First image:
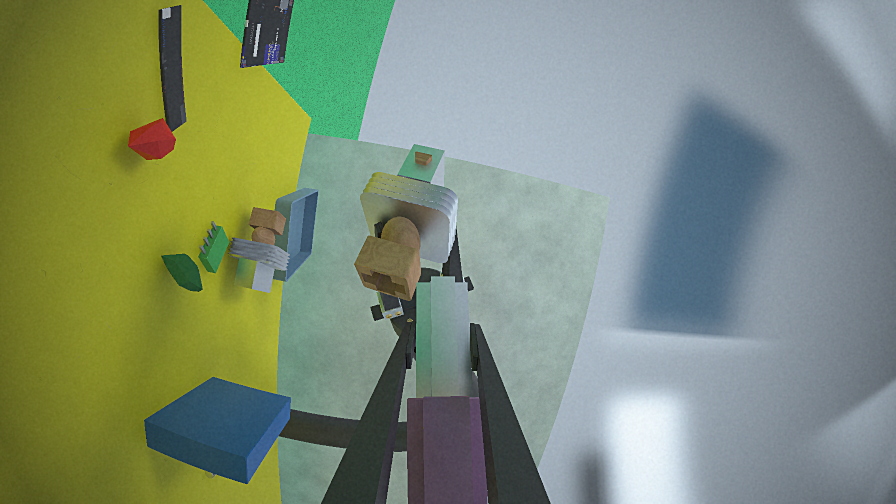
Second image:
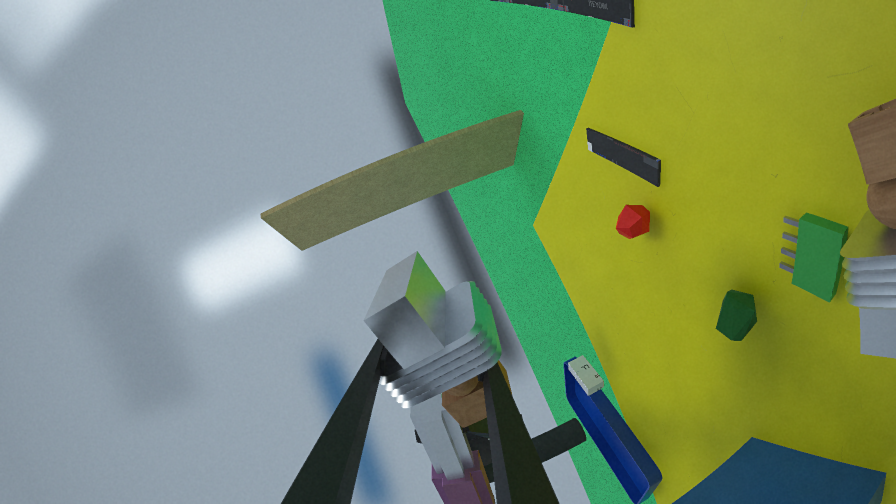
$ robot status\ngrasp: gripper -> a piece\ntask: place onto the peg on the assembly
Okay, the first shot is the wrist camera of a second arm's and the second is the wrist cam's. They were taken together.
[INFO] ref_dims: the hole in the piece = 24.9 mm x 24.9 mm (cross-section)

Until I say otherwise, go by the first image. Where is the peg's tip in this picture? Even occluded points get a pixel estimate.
(441, 287)
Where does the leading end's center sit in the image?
(383, 283)
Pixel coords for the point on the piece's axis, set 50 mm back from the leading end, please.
(414, 211)
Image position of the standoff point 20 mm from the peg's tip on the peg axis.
(440, 252)
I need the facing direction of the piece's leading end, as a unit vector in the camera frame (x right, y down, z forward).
[-0.29, 0.83, -0.48]
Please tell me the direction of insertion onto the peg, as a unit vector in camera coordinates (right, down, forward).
[0.03, 0.87, -0.50]
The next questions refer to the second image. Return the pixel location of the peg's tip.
(431, 406)
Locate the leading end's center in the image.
(485, 398)
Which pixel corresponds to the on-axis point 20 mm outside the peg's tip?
(421, 379)
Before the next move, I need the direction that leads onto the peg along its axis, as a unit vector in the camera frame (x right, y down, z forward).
[0.25, 0.92, 0.29]
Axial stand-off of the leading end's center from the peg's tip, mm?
6.5 mm
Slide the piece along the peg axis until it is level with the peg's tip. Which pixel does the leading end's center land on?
(487, 406)
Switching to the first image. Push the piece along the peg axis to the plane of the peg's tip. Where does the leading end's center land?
(382, 294)
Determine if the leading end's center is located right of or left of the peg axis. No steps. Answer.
left
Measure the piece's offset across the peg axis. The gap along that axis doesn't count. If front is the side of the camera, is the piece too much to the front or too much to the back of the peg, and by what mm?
Too much to the back, 11.7 mm.
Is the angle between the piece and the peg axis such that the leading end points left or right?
left
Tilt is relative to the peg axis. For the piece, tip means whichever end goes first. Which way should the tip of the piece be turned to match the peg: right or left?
Right
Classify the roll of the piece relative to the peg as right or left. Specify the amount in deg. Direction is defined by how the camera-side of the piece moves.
left, 2°
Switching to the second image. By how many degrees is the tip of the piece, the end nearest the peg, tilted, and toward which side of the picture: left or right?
18° to the right
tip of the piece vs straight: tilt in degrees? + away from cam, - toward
-4°
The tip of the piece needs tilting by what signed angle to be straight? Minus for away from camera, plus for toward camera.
-4°
